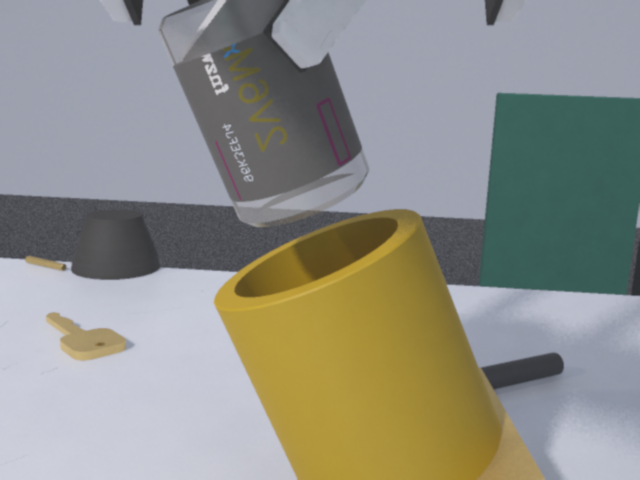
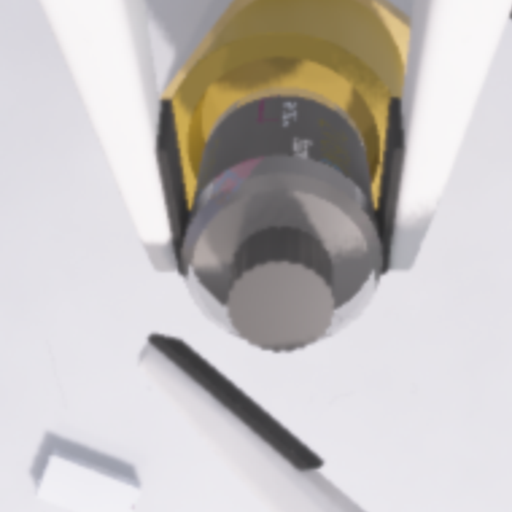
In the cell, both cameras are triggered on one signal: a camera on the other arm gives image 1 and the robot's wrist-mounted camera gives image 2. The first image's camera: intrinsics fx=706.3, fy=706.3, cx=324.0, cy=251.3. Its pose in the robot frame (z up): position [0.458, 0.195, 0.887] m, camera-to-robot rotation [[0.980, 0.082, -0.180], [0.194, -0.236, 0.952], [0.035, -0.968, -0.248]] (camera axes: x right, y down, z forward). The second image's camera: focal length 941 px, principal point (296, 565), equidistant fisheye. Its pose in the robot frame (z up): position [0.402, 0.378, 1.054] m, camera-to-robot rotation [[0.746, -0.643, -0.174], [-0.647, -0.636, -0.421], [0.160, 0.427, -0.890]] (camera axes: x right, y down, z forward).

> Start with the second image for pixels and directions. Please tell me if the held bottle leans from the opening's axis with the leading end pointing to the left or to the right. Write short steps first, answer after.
Leading end at (284, 158)
50 mm back along its center line: (281, 274)
If it were straight, that would be at (251, 264)
The difference has a component of 32.1 px to the right
At about 6.23 px/mm, that's 32.1 / 6.23 = 5.2 mm
Its back end leans asin(5.2 / 50) = 6° that way, so its leading end points to the left
Answer: left

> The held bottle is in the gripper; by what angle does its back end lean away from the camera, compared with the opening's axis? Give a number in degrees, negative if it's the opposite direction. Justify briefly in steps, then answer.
Leading end at (284, 158)
50 mm back along its center line: (281, 274)
If it were straight, that would be at (251, 264)
The difference has a component of 1.1 px further from the camera
At about 5.44 px/mm, that's 1.1 / 5.44 = 0.2 mm
Its back end leans asin(0.2 / 50) = 0° that way
Answer: 0

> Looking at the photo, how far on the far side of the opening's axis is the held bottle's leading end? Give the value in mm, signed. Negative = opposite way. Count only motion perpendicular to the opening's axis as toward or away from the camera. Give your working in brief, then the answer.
The second image: leading end at (284, 158), opening at (282, 148)
The first image: leading end at (306, 199), opening at (315, 255)
Let g be the gap along the axis, d the offset away from the second image's camera, and s the offset to the right in the second image
s ≈ 1.0 mm
In the second image it looks 1.8 mm out along the axis: 0.35 g + 0.94 d - 0.01 s = 1.8
In the first image it looks 13.0 mm out along the axis: 0.97 g - 0.06 d - 0.23 s = 13.0
Solving: g = 13.4 mm, d = -3.1 mm
Answer: -3.1
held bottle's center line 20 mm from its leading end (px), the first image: (275, 119)
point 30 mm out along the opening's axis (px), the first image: (265, 139)
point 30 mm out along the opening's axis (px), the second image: (265, 200)
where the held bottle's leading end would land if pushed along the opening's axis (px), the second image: (291, 137)
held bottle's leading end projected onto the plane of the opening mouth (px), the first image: (328, 249)
